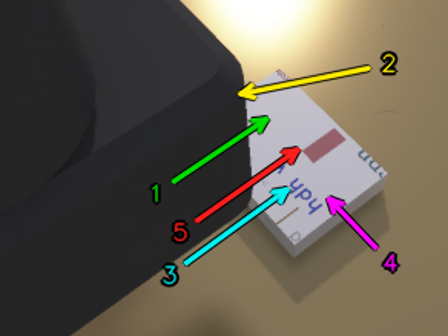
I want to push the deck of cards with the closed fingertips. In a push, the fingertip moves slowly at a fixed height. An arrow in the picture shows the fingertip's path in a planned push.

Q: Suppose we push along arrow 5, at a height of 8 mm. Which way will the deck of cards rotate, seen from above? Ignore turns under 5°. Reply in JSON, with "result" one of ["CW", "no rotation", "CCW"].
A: {"result": "no rotation"}
